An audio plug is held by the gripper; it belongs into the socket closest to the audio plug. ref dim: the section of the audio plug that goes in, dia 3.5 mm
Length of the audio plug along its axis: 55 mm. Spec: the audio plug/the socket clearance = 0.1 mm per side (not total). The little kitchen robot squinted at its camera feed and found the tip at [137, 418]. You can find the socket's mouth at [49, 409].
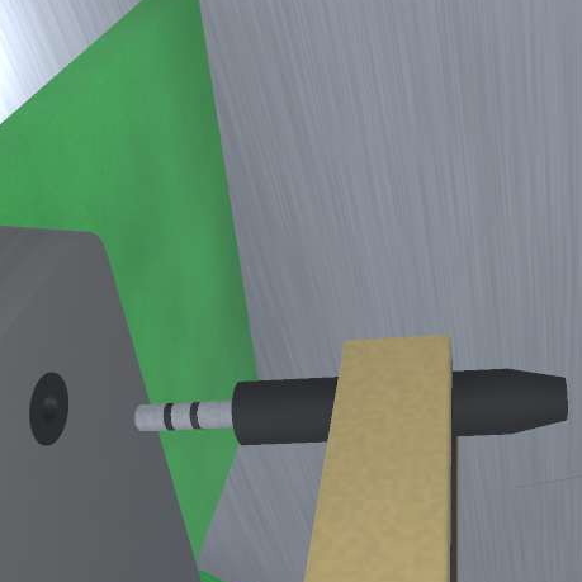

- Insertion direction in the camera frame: [-1.00, -0.08, 0.05]
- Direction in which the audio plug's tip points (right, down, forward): [-1.00, 0.04, 0.09]
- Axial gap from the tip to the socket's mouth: 11.6 mm
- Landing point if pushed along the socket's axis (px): [51, 411]
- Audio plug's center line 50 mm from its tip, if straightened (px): [520, 450]
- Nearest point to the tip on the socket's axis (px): [136, 416]
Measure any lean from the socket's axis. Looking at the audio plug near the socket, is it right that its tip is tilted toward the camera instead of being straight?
No
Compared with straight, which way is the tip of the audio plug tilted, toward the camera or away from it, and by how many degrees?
Away from the camera, 2°
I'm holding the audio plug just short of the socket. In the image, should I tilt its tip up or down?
Up
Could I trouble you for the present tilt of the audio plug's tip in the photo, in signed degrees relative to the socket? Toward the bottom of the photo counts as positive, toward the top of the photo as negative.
+7°
